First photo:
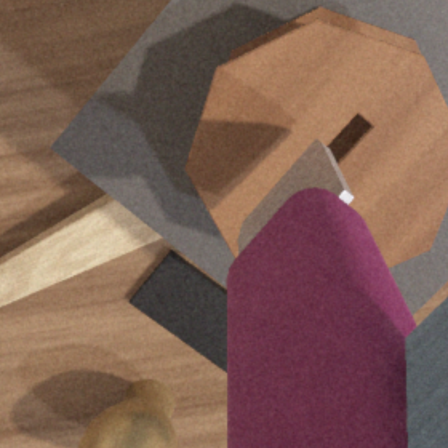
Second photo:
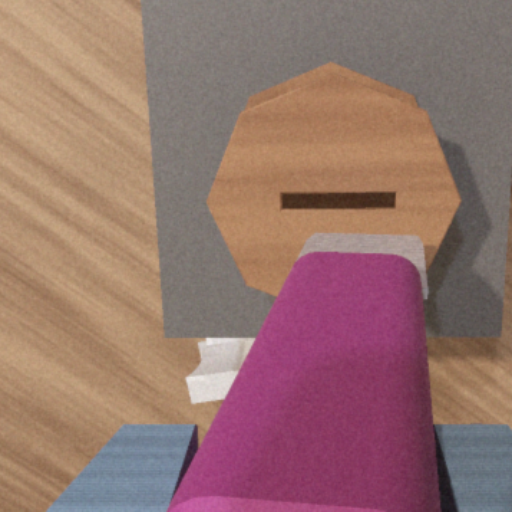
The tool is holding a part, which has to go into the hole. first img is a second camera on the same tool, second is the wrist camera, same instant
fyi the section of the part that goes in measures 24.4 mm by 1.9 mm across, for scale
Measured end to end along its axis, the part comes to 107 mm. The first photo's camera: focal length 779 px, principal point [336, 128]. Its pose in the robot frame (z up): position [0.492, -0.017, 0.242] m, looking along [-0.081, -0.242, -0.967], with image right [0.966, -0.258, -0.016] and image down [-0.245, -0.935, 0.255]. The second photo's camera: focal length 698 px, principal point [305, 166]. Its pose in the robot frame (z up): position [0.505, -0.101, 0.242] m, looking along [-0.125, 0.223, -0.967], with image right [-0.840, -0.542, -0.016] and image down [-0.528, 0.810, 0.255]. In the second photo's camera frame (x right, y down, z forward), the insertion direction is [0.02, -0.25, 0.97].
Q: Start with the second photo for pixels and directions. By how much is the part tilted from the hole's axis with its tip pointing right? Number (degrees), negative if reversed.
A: 6
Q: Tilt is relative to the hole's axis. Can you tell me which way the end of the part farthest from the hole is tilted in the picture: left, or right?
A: Left
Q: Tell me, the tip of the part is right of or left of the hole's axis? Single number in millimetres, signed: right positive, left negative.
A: 5.0
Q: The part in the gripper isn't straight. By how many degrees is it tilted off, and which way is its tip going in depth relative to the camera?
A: 7°, tip away from the camera
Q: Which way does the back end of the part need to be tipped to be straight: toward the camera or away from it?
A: The back end needs to be tipped away from the camera.
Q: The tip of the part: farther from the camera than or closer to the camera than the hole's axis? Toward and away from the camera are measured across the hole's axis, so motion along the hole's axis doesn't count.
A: farther
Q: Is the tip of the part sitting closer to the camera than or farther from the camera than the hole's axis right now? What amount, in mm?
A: 6.2 mm farther
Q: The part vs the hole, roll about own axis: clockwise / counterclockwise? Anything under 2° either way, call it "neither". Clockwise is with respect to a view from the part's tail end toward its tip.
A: neither
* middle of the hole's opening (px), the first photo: [322, 166]
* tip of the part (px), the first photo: [280, 182]
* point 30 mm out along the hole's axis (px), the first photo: [316, 219]
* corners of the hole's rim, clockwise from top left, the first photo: [357, 113], [372, 126], [288, 217], [273, 204]
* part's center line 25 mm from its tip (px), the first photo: [290, 226]
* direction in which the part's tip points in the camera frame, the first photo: [-0.14, -0.23, 0.96]
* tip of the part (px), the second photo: [366, 236]
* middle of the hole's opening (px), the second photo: [338, 201]
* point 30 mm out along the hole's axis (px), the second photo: [343, 249]
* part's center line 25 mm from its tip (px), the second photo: [359, 270]
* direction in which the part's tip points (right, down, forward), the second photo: [0.14, -0.16, 0.98]
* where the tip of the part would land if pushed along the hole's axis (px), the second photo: [363, 224]
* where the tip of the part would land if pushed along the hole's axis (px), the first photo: [283, 169]
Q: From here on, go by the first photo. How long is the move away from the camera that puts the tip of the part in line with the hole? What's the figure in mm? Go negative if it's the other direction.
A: -2.3
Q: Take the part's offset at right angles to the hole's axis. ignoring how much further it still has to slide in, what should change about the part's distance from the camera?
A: make it closer
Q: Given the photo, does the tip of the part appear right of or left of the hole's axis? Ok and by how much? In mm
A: 7.7 mm left
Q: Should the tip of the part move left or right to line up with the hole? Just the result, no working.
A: right
